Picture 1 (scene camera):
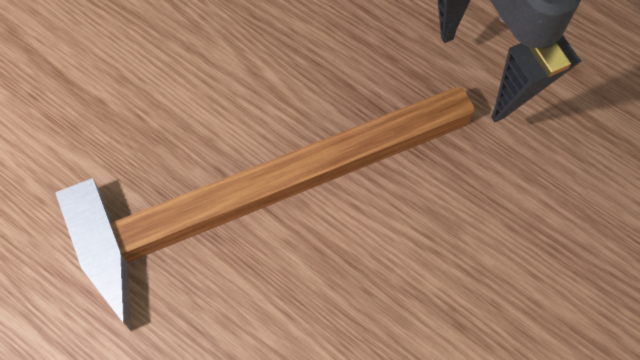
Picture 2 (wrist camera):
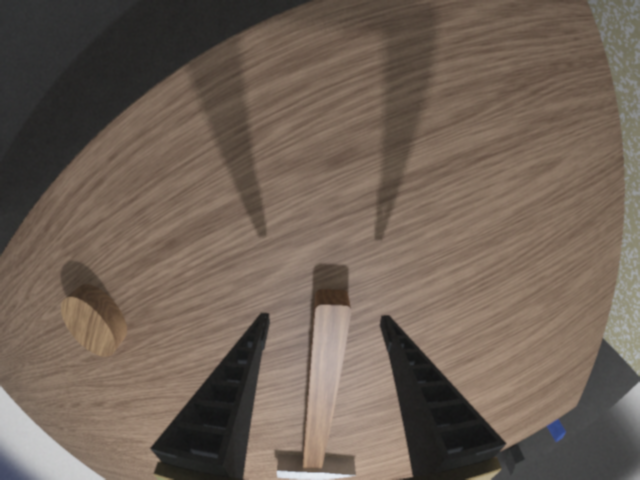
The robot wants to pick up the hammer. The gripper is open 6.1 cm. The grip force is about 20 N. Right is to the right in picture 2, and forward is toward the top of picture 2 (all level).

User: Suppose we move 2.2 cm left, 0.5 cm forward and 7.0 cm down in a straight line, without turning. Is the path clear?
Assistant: No.
